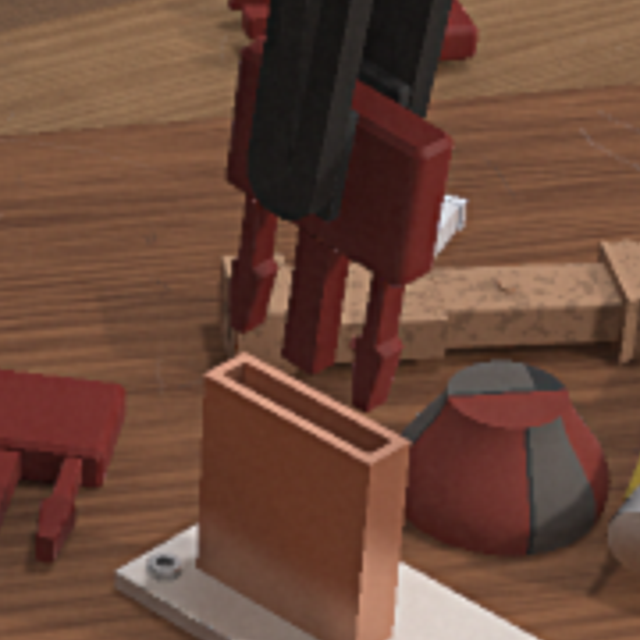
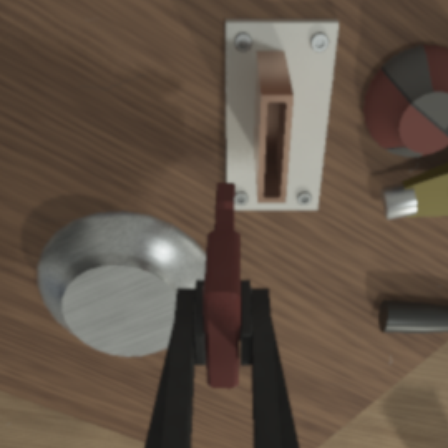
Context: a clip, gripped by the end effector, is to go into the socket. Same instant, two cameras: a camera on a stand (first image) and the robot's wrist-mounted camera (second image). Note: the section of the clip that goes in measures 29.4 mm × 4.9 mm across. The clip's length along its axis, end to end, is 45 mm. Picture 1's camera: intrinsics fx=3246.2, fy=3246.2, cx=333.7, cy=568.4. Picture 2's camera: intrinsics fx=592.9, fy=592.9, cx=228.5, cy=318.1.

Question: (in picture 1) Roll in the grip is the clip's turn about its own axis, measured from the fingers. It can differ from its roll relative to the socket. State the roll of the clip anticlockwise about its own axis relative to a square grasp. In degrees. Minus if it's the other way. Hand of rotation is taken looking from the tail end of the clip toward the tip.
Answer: 0

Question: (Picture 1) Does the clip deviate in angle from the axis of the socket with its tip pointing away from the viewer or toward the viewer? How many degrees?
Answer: away, 4 degrees

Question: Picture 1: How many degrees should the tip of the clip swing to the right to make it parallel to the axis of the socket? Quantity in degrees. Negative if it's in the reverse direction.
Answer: 4

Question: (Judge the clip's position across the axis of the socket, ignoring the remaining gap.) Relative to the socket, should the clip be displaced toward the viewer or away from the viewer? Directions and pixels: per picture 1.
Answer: Away from the viewer

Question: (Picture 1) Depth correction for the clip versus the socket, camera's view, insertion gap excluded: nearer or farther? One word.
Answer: farther
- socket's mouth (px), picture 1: [306, 407]
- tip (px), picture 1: [307, 362]
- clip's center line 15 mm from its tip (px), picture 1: [319, 276]
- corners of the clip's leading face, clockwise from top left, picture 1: [227, 325], [251, 312], [388, 400], [365, 414]
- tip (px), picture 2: [226, 222]
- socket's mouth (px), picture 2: [274, 152]
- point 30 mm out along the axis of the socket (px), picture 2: [281, 207]
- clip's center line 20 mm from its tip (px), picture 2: [224, 271]
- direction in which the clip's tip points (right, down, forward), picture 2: [0.02, -0.74, 0.68]
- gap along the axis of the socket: 19.3 mm
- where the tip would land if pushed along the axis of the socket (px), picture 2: [226, 187]
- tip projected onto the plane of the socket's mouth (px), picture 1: [299, 474]

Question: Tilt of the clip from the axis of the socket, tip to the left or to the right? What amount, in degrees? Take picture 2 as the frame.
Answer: right, 1 degree

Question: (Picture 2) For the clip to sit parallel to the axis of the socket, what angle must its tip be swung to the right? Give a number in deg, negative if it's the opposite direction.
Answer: -1

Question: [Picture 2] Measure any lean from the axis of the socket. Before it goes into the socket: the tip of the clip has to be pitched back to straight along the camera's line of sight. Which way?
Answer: Away from the lens

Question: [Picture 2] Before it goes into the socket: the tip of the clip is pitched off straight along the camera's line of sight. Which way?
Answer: Toward the lens

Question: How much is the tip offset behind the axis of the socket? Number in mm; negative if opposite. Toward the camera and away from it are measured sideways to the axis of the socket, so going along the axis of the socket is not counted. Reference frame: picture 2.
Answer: 10.4

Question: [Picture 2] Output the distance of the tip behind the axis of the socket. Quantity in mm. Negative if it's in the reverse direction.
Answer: 10.4
